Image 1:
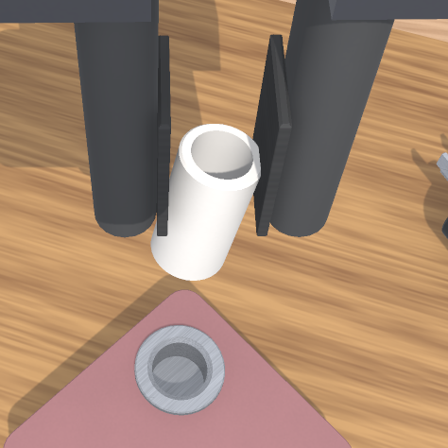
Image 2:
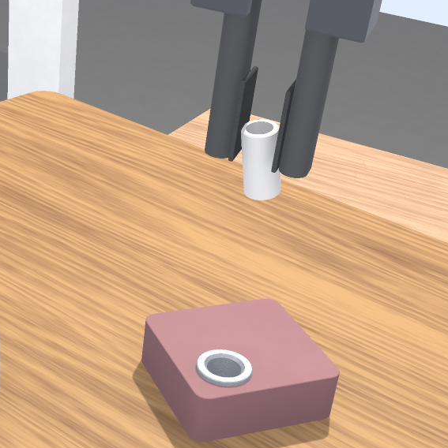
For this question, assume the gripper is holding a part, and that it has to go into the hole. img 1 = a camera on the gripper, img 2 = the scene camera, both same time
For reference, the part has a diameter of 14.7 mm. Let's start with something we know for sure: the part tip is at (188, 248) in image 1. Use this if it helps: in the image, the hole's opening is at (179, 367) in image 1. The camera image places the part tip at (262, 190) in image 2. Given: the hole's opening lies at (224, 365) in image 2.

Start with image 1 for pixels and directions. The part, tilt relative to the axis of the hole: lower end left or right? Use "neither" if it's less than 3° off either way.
left

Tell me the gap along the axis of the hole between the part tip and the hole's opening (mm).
85.9 mm

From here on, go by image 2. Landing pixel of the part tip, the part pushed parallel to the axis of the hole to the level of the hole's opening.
(233, 363)

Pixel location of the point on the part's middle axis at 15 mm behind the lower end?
(260, 158)

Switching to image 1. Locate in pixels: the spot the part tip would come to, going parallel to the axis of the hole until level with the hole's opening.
(167, 378)

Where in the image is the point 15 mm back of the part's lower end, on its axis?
(205, 201)

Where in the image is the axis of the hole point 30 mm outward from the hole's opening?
(186, 331)

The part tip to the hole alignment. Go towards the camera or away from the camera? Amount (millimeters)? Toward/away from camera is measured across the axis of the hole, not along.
away, 3.7 mm

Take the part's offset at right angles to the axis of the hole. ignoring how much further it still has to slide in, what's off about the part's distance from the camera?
it's too close

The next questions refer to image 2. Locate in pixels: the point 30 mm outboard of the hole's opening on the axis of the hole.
(233, 308)

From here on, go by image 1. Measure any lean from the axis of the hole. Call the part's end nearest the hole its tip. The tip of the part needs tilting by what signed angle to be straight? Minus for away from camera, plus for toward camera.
-11°
